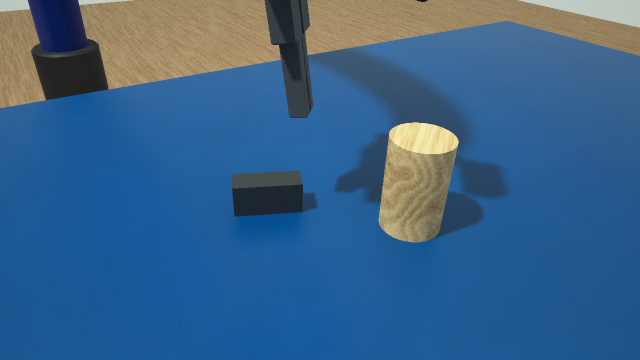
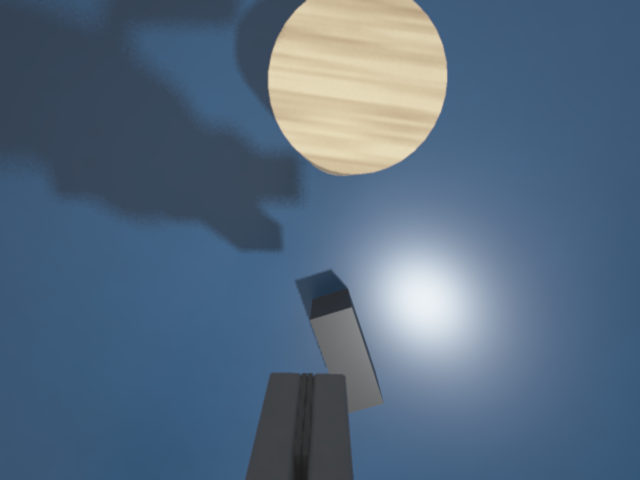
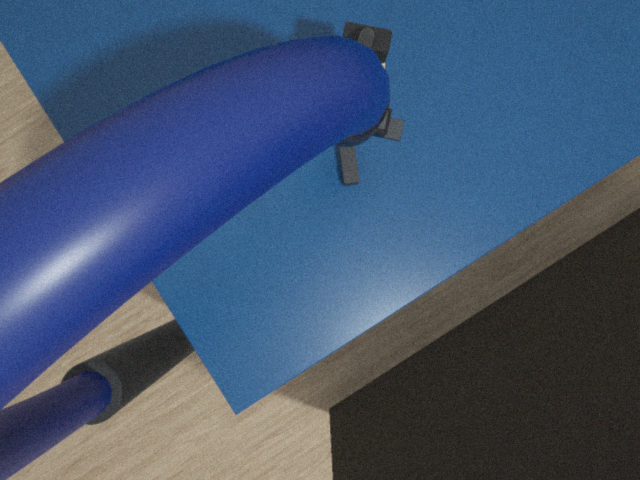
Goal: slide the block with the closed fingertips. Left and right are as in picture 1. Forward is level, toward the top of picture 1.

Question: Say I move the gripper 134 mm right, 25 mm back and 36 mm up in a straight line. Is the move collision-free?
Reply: Yes.
